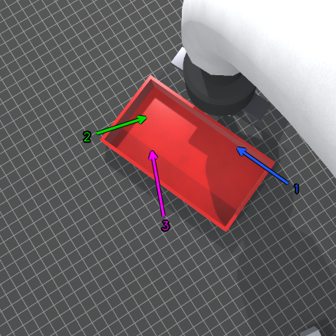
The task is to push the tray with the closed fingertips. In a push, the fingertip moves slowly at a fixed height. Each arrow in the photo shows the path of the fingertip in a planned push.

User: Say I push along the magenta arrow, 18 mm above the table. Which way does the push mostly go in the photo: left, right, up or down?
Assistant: up

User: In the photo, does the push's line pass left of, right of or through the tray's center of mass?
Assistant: Left of it

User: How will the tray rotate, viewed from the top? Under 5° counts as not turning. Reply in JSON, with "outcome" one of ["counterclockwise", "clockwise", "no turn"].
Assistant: {"outcome": "clockwise"}
